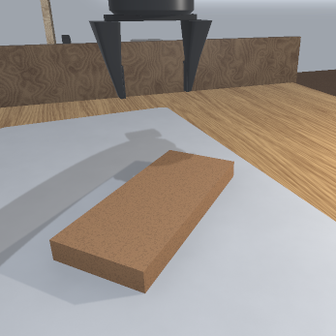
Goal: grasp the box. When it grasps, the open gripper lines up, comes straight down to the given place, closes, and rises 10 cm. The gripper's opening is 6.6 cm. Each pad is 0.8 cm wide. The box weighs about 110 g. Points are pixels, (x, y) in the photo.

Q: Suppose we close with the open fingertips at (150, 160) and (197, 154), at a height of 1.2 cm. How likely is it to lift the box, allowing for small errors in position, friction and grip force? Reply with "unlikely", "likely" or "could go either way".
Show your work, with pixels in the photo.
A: Way in: clear.
The fingers overlap it by 0.9 cm from their tips.
They meet a corner or a slope.
That's too steep for friction to hold.
Answer: unlikely
